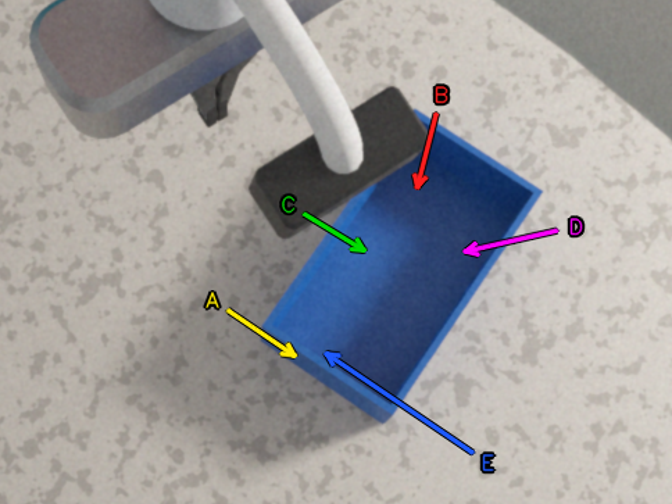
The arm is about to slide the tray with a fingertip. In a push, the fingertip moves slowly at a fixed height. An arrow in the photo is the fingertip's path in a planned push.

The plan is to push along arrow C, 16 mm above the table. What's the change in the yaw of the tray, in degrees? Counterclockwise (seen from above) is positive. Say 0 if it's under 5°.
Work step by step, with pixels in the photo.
The push goes from (304, 214) to (363, 250).
In the photo, it goes mostly right.
The center of mass is at (397, 270).
The push's line passes through the center of mass.
Pushing right, through the center of mass, slides it with almost no turn.
Answer: 0
